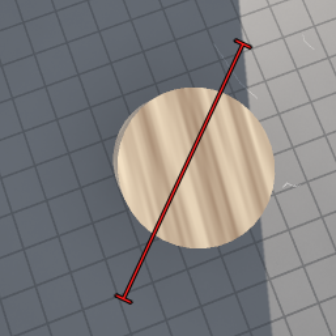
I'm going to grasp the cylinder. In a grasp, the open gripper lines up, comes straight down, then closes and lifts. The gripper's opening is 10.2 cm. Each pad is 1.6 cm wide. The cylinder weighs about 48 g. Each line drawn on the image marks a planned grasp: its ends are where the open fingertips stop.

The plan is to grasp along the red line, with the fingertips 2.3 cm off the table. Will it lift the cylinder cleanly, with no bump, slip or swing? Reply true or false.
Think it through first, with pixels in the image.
Open fingertips: (123, 298) and (242, 43)
Way in: clear.
The fingers overlap it by 1.3 cm from their tips.
Width at the pads: 5.2 cm
Once gripped, the pads press on it head-on.
Weight: about 48 g
Center of mass: (186, 162), 0.1 cm horizontally from the middle of where it's gripped
The pads can hold that.
Answer: true
